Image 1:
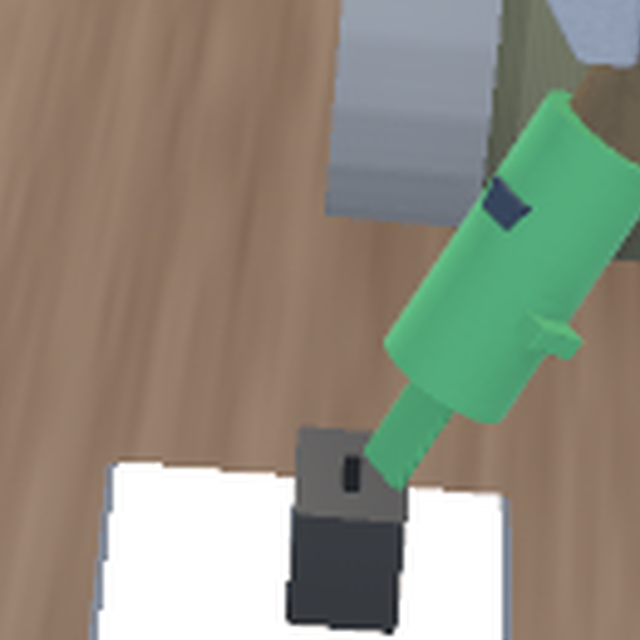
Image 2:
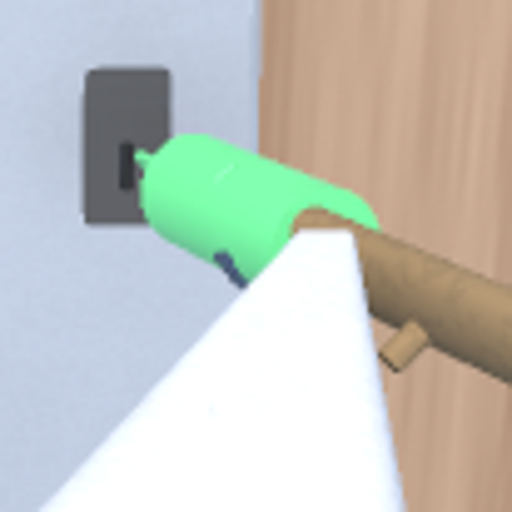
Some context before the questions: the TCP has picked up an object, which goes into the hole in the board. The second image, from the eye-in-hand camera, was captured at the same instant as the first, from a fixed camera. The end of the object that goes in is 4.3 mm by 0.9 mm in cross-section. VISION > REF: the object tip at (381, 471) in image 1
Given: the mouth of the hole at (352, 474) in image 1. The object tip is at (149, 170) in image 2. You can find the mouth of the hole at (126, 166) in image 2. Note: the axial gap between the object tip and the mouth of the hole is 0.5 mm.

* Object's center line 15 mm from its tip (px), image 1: (506, 286)
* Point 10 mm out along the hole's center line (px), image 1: (363, 341)
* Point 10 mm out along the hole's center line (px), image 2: (123, 219)
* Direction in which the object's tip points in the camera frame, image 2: [-0.47, -0.14, 0.87]
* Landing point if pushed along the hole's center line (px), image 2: (149, 168)
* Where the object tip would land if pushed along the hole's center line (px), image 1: (381, 477)
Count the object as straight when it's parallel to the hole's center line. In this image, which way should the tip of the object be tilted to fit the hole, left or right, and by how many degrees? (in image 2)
Right, 27 degrees
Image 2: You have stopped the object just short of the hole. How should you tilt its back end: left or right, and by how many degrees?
Left, 27°
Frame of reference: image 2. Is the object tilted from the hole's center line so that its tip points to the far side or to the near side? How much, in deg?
12 deg to the far side
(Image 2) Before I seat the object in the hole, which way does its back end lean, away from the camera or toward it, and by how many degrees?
Toward the camera, by 12 degrees.
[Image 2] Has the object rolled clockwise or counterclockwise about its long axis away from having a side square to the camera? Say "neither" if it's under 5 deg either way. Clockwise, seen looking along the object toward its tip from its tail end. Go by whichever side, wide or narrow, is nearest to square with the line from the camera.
Clockwise
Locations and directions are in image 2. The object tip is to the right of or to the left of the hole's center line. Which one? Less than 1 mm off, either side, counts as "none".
Right
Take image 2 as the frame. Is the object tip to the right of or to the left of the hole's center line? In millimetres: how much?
1.9 mm right
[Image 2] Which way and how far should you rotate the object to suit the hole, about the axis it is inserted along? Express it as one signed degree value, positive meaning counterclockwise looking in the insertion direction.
-34°
